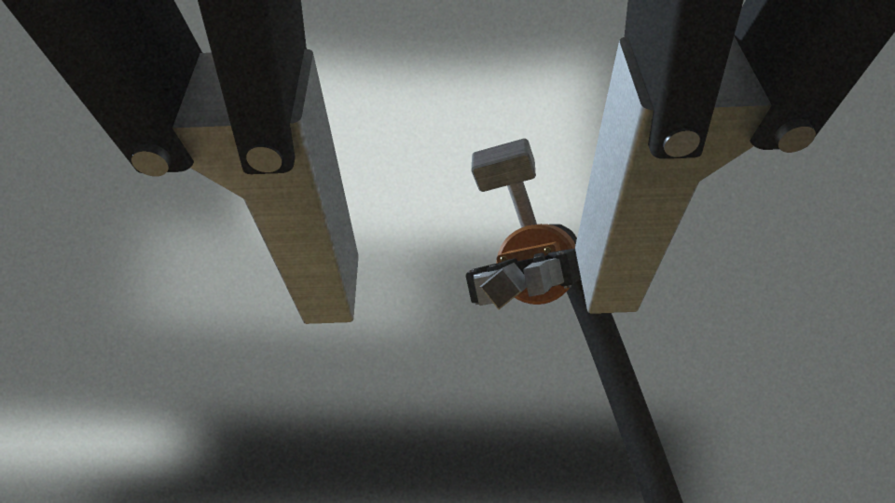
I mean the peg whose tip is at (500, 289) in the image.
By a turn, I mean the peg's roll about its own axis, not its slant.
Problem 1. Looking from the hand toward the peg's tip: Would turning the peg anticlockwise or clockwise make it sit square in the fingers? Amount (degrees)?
28° anticlockwise
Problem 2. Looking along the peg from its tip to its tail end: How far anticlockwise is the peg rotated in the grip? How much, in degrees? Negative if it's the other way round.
28
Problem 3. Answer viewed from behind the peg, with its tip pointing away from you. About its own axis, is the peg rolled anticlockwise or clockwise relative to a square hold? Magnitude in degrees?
28° clockwise
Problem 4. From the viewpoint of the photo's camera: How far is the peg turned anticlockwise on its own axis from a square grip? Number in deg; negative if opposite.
28
